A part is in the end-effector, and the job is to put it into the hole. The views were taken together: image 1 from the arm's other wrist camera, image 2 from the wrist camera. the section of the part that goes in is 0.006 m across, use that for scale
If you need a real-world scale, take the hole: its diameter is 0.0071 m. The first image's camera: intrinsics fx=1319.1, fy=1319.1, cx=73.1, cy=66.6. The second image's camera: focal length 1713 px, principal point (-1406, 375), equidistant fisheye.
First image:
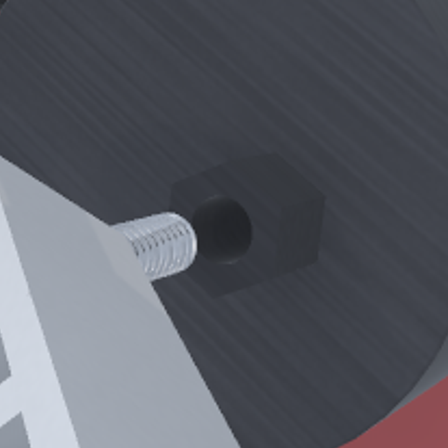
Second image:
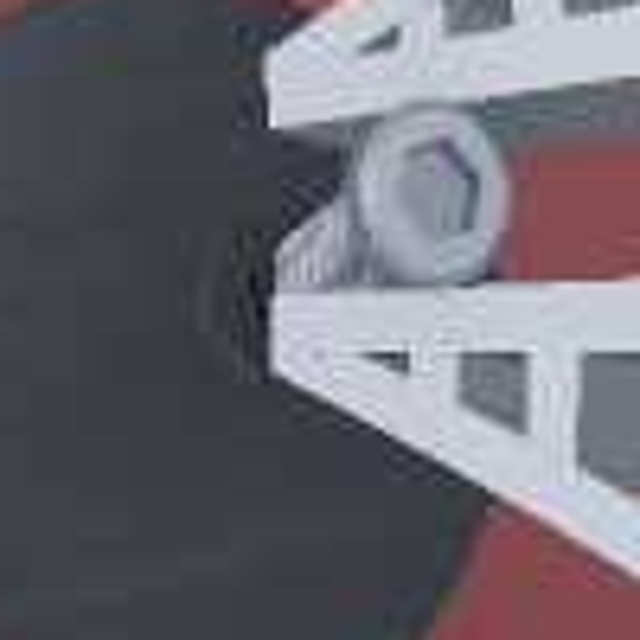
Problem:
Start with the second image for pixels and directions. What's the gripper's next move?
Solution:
It's lined up and straight, so slide it straight in.
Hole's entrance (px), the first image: (221, 230)
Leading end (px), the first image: (171, 242)
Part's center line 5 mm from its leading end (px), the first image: (145, 249)
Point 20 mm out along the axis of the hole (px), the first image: (119, 257)
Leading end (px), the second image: (308, 273)
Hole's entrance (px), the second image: (286, 288)
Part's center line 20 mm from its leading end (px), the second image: (358, 242)
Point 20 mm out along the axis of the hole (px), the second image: (330, 263)
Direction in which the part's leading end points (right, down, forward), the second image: [0.73, 0.04, 0.68]
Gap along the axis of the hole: 10.7 mm
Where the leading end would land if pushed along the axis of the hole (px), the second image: (286, 286)
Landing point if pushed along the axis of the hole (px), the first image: (222, 229)
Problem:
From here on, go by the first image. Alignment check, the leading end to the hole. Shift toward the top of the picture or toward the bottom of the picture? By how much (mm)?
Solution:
0.1 mm down
